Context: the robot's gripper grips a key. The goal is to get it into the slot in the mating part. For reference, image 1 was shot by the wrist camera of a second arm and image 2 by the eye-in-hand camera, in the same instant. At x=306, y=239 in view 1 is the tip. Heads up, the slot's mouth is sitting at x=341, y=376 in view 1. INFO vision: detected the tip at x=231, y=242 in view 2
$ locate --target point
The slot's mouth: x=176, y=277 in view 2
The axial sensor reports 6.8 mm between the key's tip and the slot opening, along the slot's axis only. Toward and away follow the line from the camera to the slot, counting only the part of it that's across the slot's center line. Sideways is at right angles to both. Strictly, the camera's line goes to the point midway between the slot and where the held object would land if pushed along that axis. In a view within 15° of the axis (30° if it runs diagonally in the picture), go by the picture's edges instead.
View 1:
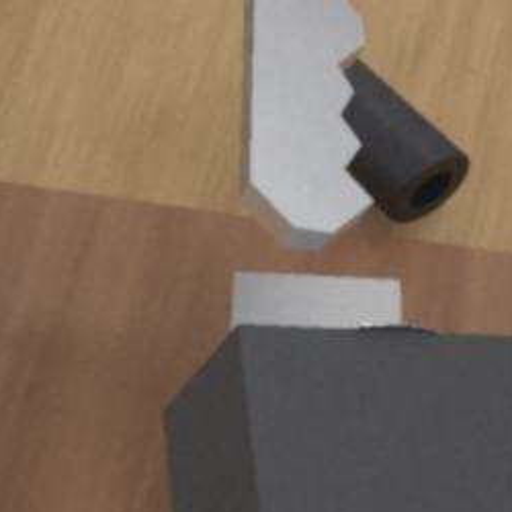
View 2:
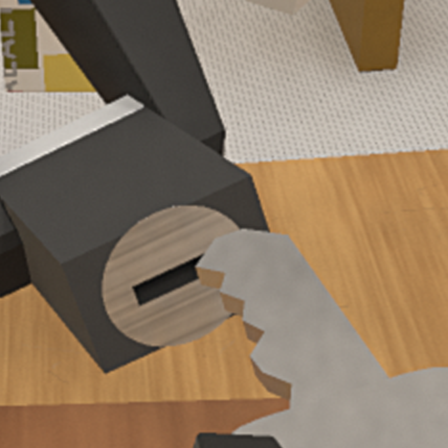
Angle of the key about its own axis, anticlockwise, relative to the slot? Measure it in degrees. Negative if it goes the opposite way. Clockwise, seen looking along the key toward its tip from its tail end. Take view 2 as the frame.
-1
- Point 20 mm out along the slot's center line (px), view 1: x=302, y=109
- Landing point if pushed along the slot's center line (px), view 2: x=197, y=216
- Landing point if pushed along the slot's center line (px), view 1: x=320, y=339
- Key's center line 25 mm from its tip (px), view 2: x=345, y=424
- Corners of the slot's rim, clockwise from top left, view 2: x=131, y=286, x=213, y=248, x=220, y=268, x=139, y=306
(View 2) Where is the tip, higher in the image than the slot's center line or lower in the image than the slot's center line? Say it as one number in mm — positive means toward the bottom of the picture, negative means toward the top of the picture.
-5.2
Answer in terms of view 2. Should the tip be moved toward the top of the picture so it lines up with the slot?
No
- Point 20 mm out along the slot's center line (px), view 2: x=282, y=374
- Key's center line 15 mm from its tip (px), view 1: x=306, y=58
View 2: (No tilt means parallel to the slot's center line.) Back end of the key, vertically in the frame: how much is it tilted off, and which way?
11°, down
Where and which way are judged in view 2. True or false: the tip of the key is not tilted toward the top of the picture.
False
